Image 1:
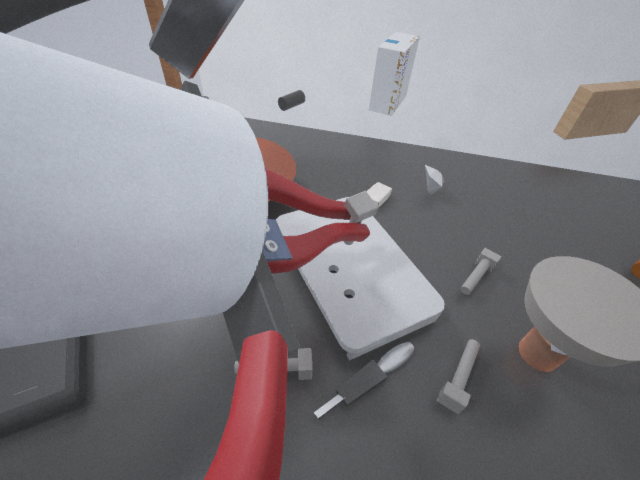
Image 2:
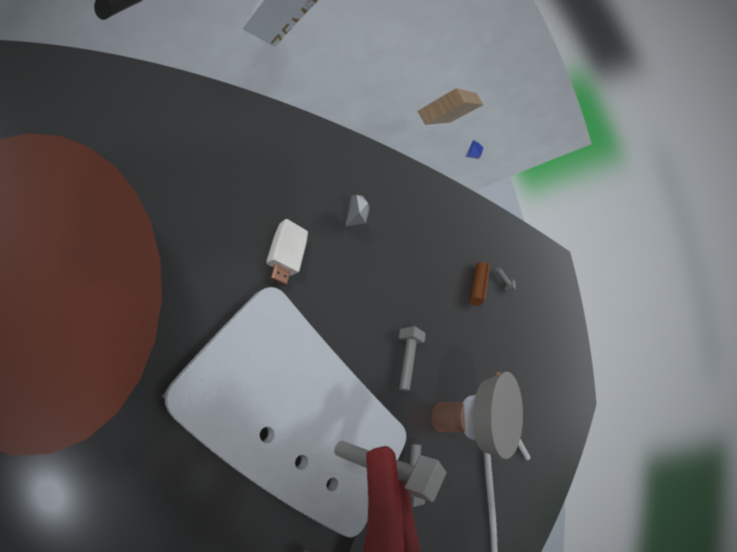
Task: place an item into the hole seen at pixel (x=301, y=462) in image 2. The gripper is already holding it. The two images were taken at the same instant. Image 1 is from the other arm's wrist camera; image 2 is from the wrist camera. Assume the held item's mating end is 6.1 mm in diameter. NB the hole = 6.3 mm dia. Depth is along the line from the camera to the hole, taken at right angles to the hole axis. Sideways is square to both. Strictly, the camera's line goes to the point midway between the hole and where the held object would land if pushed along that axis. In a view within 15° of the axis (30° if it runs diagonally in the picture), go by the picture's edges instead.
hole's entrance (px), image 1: [333, 269]
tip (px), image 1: [348, 240]
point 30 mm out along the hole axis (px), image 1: [337, 232]
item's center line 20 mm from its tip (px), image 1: [355, 221]
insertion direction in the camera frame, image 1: [-0.05, 0.69, 0.72]
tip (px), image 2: [340, 448]
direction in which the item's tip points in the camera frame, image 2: [-0.81, -0.01, 0.59]
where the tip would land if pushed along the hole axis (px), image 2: [309, 441]
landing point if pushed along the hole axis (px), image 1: [345, 262]

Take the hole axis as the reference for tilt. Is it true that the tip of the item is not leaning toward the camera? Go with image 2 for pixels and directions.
No

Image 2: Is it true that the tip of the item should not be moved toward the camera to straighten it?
Yes

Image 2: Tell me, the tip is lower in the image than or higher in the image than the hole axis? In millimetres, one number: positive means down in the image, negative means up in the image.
-9.1

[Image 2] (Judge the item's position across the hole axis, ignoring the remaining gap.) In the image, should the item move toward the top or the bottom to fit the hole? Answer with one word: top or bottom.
bottom

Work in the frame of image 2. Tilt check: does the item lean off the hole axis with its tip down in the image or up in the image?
up
